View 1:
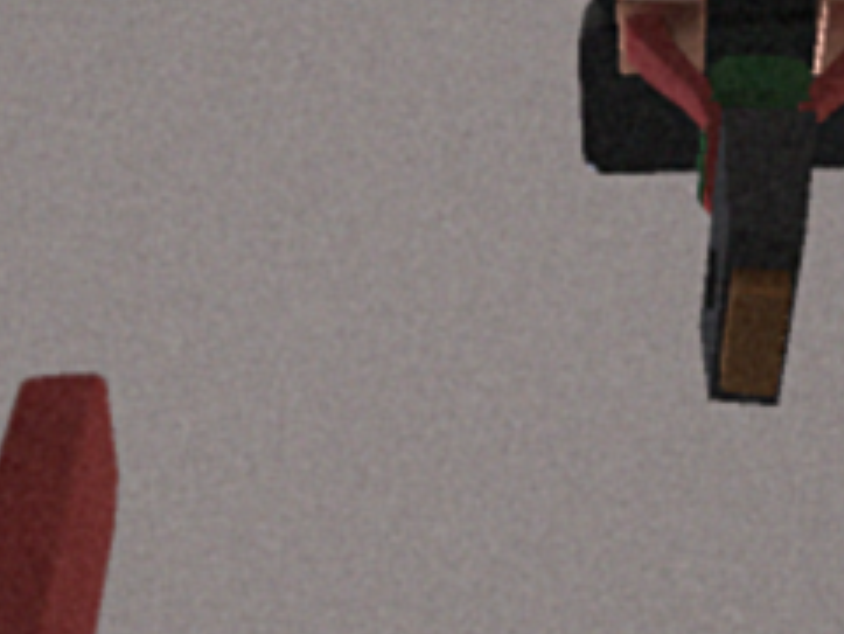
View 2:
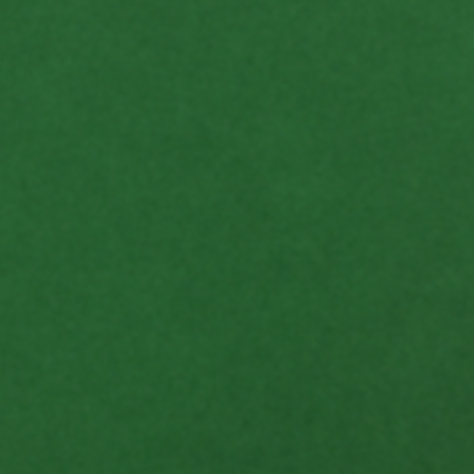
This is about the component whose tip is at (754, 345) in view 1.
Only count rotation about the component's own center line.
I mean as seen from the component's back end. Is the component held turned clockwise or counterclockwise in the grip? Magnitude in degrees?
counterclockwise, 3°
